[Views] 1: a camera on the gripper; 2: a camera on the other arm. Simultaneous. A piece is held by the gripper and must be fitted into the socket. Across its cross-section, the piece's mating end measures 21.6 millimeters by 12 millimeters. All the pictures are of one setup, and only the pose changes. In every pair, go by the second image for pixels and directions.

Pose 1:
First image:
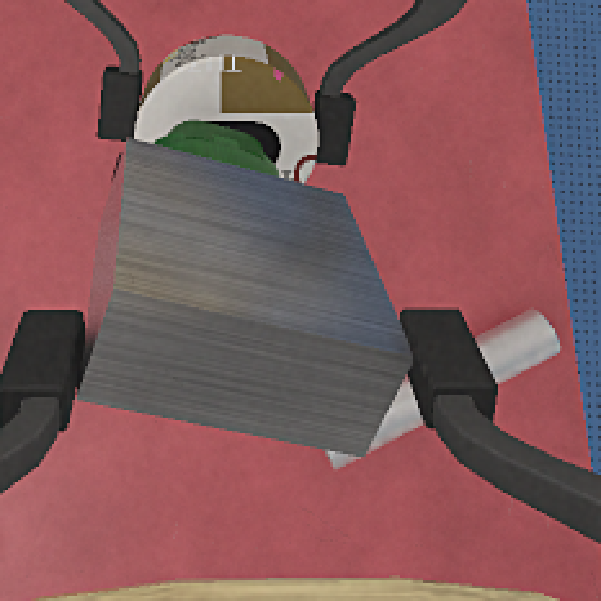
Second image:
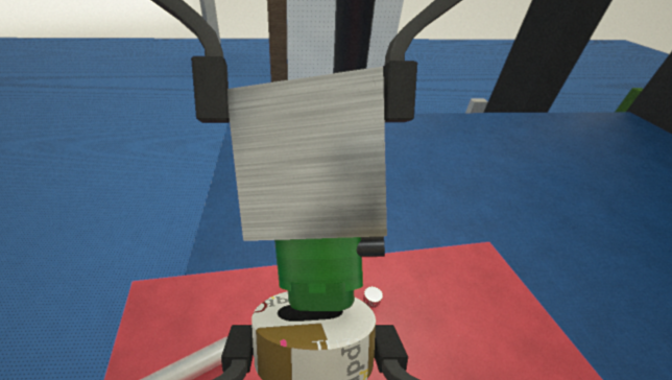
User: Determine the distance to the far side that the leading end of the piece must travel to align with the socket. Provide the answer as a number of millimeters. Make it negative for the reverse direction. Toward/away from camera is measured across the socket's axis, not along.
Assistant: 0.4

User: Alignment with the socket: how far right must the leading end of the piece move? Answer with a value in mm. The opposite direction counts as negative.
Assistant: -3.7

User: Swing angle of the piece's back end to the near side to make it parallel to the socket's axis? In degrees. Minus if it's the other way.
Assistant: 1
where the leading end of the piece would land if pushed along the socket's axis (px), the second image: (321, 312)

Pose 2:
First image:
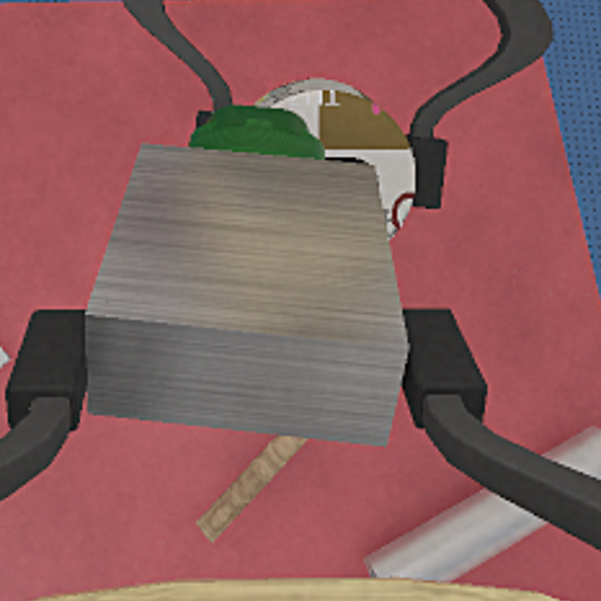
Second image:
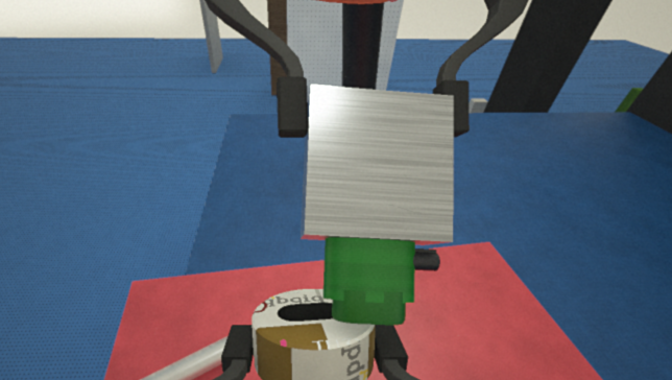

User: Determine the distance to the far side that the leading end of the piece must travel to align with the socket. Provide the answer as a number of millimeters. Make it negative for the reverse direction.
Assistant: 8.6

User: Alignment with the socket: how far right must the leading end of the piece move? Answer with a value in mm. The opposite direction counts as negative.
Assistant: -17.9

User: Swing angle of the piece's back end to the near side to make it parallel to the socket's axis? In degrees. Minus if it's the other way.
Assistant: 18
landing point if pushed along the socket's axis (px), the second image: (367, 327)

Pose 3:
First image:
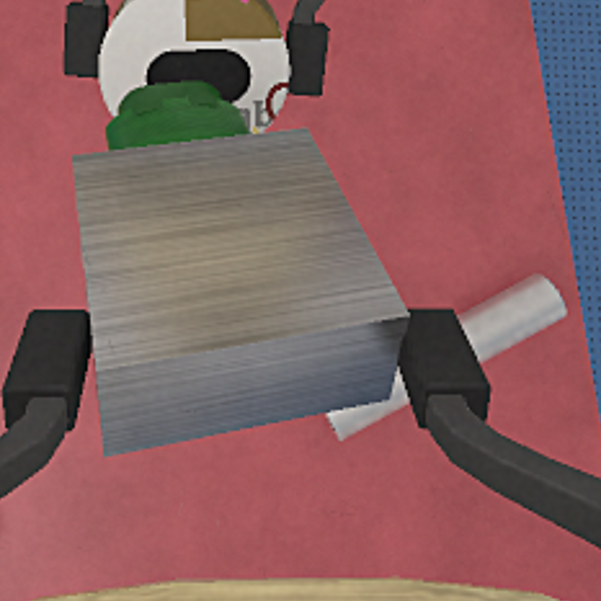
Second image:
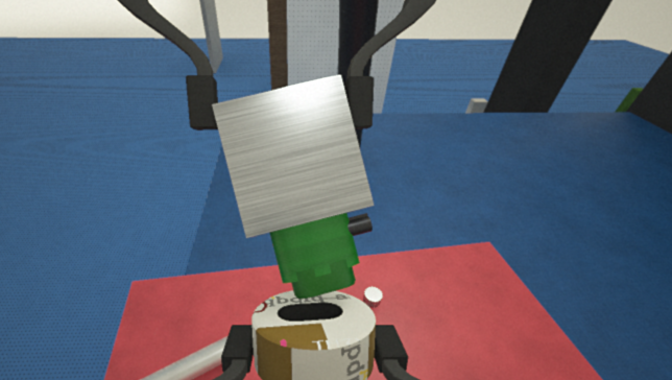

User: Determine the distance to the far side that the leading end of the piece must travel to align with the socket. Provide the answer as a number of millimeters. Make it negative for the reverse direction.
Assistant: -5.0

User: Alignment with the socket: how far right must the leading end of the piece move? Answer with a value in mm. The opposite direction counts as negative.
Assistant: -5.2

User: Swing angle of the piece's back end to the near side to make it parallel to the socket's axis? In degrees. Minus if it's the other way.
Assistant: 12
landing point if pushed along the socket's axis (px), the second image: (325, 304)

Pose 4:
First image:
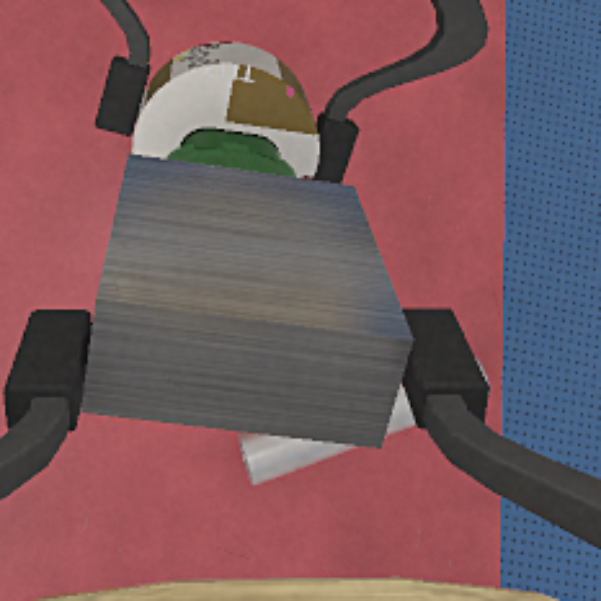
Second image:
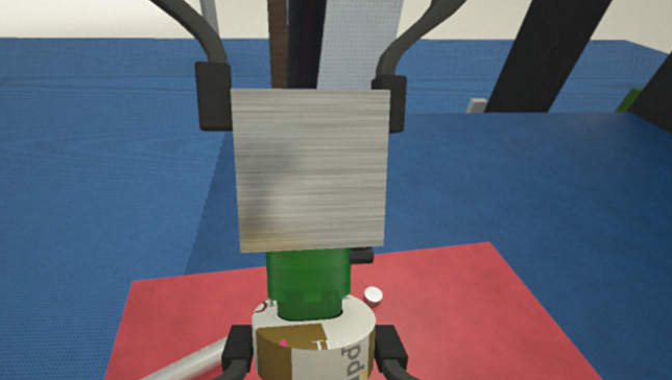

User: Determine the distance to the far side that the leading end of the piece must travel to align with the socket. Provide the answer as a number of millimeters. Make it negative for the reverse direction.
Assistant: 0.1

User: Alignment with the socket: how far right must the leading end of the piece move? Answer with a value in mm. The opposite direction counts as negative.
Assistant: 0.1

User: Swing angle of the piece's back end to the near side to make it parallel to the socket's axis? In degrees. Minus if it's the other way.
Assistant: 0
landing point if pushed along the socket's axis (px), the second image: (309, 311)
